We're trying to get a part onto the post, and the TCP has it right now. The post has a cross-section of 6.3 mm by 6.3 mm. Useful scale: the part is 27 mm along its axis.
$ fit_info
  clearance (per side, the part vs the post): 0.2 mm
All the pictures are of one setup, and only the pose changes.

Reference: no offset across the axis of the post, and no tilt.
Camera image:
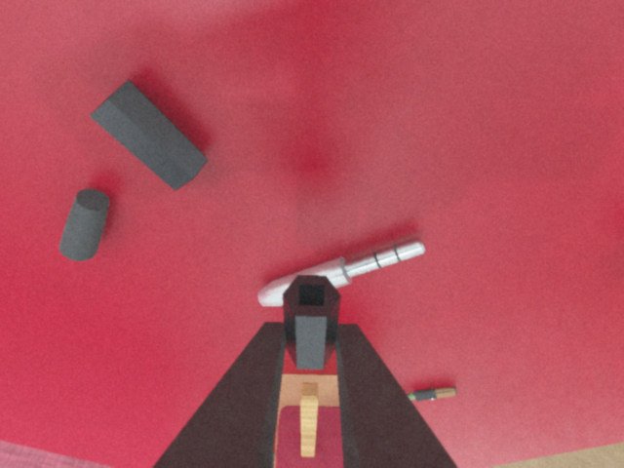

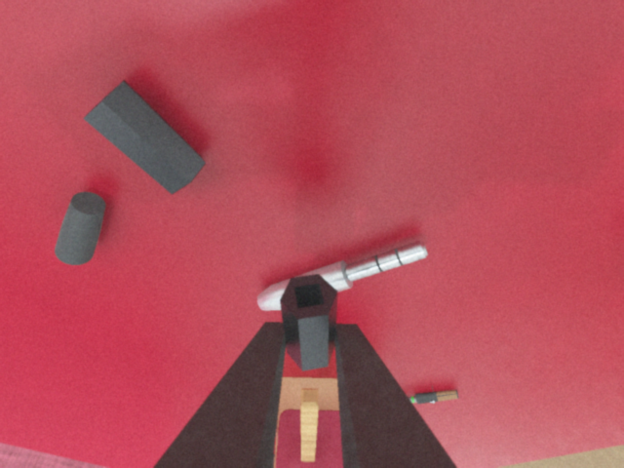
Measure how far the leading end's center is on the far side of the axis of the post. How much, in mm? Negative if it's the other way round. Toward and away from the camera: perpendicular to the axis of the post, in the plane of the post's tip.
2.6
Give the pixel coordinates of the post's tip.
(309, 395)
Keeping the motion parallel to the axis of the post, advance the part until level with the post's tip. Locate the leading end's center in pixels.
(310, 388)

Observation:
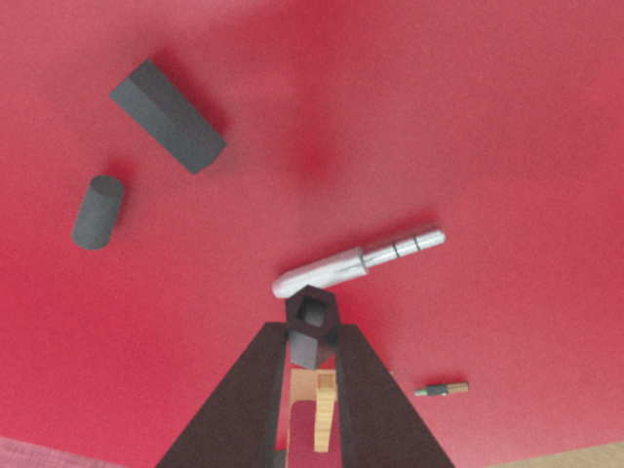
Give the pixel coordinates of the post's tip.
(326, 381)
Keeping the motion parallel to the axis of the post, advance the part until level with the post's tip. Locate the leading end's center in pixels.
(309, 380)

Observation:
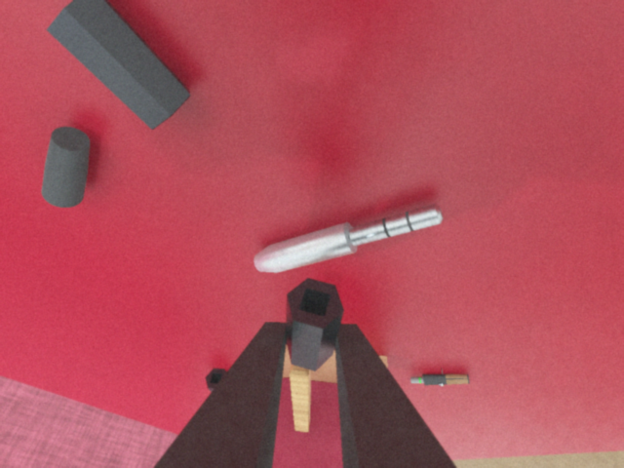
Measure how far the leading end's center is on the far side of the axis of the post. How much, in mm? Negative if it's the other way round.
0.4
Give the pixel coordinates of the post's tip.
(300, 364)
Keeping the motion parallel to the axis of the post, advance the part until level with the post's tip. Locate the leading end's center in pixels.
(309, 363)

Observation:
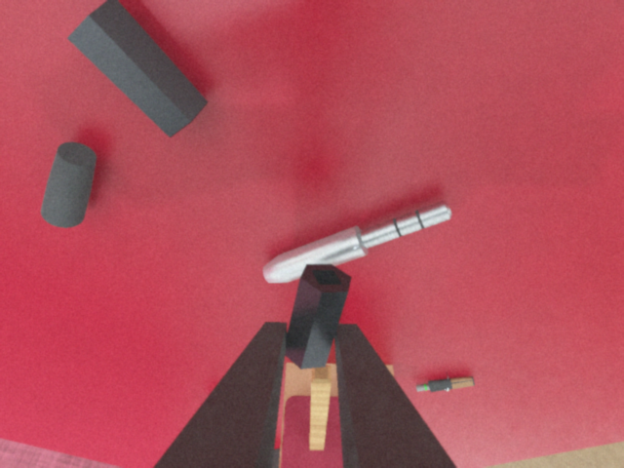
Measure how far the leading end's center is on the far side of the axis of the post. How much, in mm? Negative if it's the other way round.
0.5
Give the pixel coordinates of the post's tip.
(321, 372)
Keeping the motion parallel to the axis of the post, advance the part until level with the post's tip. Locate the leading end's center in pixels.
(306, 370)

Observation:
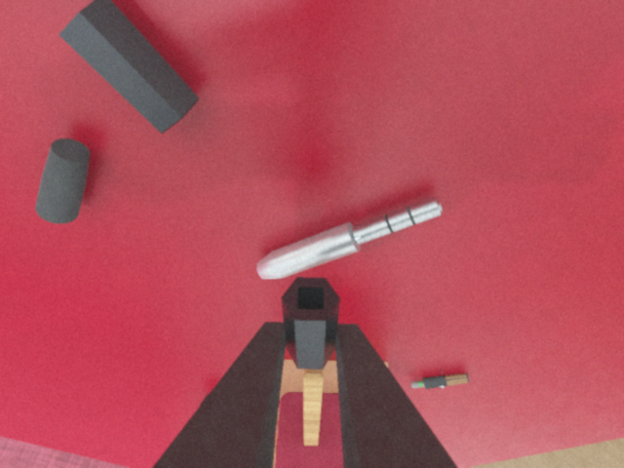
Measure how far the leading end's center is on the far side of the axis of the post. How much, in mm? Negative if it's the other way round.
0.7
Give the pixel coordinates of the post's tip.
(313, 367)
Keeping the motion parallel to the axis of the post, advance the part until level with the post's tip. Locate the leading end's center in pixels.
(310, 365)

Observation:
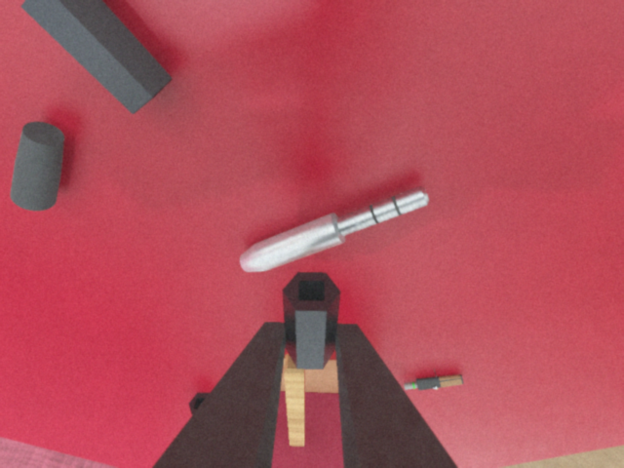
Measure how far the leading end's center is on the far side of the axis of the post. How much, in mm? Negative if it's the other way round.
1.0
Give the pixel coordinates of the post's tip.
(294, 362)
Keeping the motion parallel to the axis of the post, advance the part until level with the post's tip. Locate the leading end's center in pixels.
(310, 359)

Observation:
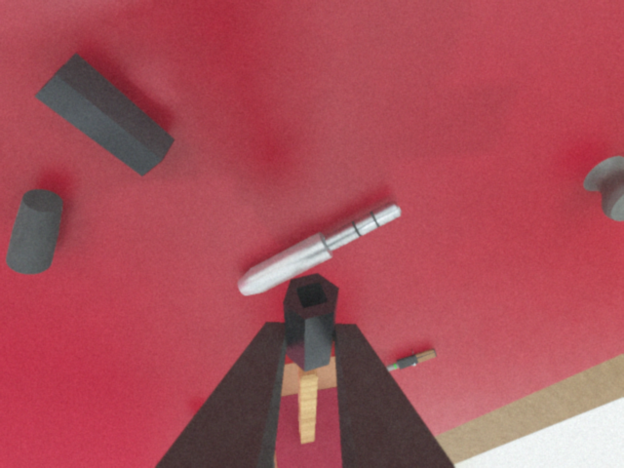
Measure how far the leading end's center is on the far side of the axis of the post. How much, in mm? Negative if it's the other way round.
-3.8
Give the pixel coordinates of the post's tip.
(307, 369)
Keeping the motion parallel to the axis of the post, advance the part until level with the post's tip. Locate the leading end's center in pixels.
(309, 379)
